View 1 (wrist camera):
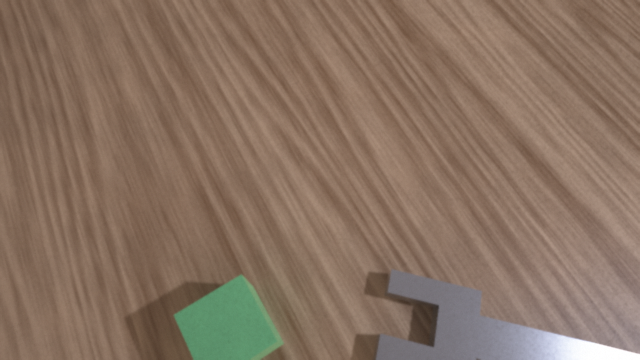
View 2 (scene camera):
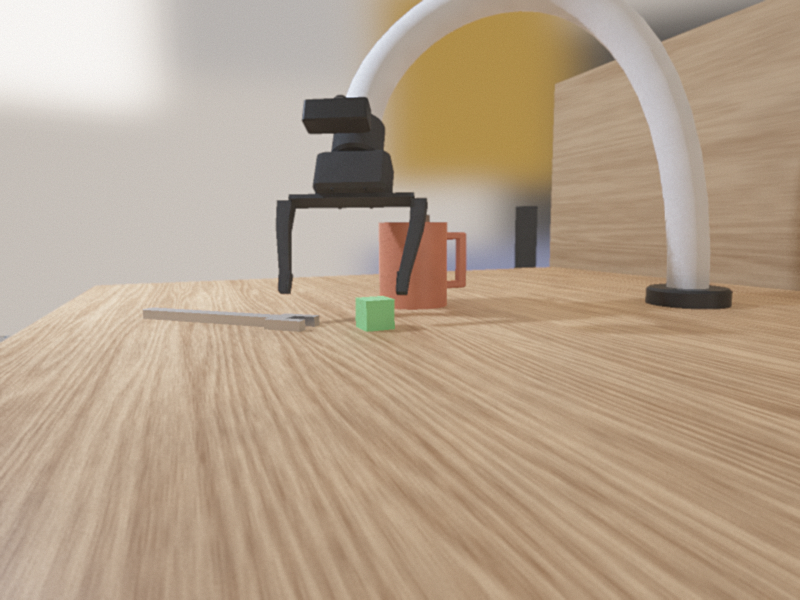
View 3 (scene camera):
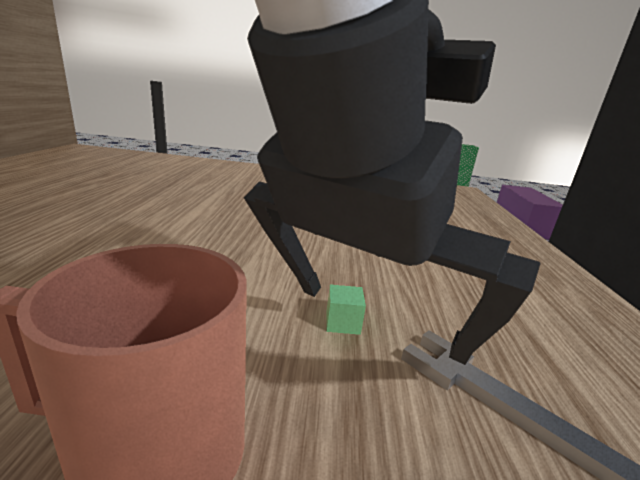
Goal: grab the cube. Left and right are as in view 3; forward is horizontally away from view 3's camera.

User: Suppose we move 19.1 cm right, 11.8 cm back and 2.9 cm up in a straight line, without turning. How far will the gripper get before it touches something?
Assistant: All the way
